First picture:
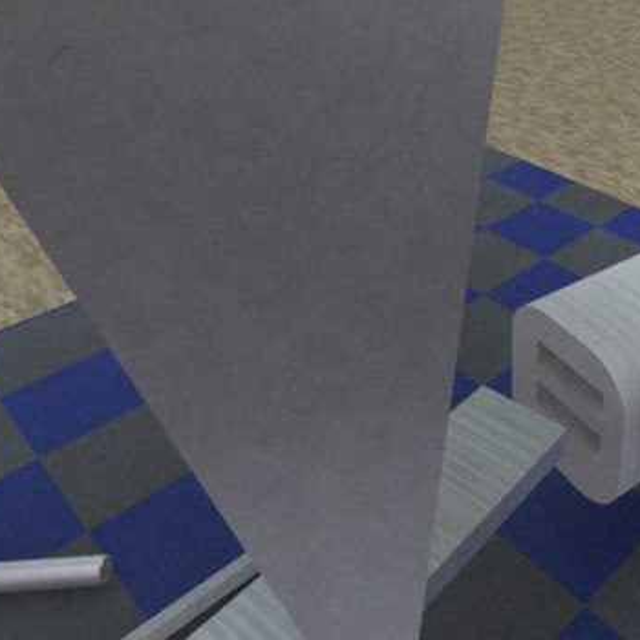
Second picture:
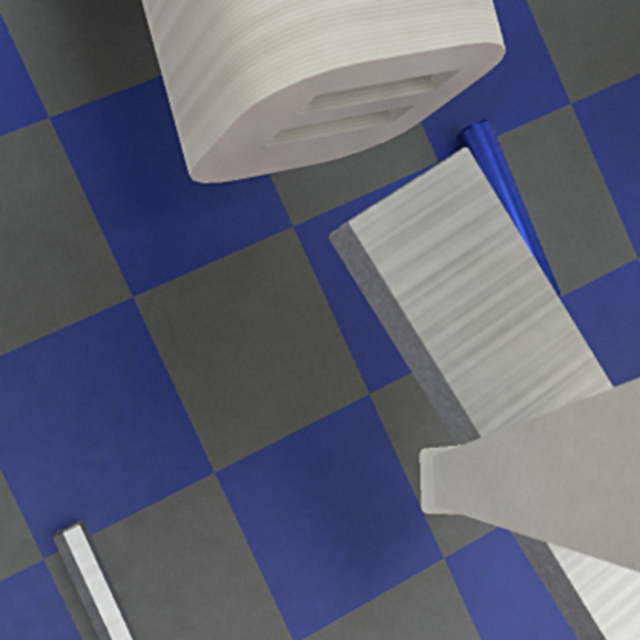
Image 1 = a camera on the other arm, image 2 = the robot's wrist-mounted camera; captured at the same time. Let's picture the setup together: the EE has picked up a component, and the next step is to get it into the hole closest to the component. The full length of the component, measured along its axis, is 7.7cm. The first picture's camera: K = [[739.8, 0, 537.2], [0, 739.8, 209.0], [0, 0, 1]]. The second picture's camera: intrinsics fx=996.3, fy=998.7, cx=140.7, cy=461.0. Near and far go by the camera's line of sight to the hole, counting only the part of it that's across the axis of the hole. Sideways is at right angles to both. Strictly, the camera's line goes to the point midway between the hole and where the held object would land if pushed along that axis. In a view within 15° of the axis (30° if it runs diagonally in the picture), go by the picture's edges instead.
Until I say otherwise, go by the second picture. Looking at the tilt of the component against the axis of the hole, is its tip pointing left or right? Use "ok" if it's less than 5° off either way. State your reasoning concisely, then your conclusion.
Tip at (396, 191)
50 mm back along its center line: (588, 502)
If it were straight, that would be at (493, 549)
The difference has a component of 106.1 px right
At about 7.82 px/mm, that's 106.1 / 7.82 = 13.6 mm
Its rear end leans asin(13.6 / 50) = 16° that way, so its tip points left
Final answer: left

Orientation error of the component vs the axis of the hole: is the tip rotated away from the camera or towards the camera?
towards

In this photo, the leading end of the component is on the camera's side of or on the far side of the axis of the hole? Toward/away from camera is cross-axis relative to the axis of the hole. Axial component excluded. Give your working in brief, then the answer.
The second picture: tip at (396, 191), hole at (378, 92)
The first picture: tip at (523, 417), hole at (568, 378)
Let g be the gap along the axis, d the offset away from the second picture's camera, and s the offset to the right in the second picture
s ≈ -1.0 mm
In the second picture it looks 12.9 mm out along the axis: 0.97 g + 0.26 d = 12.9
In the first picture it looks 2.7 mm across the axis (down is positive): 0.96 d + 0.29 s = 2.7
Solving: g = 12.5 mm, d = 3.1 mm
Final answer: far side

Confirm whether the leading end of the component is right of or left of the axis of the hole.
left
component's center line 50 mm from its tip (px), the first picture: (335, 601)
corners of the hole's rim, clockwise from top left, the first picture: (537, 339), (604, 395), (602, 420), (537, 363)
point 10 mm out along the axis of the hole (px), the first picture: (531, 398)
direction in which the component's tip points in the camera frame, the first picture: [0.57, -0.36, 0.74]
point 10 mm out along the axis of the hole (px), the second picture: (398, 166)
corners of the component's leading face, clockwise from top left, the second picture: (327, 236), (347, 221), (466, 146), (441, 163)
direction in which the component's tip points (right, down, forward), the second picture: [-0.54, -0.84, -0.05]
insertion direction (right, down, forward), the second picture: [-0.26, -0.96, -0.01]
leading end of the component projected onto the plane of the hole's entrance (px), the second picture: (372, 101)
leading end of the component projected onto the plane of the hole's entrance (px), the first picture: (570, 391)

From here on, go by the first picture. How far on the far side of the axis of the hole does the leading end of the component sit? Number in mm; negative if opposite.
1.9

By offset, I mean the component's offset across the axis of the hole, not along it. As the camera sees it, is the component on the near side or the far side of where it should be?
the far side
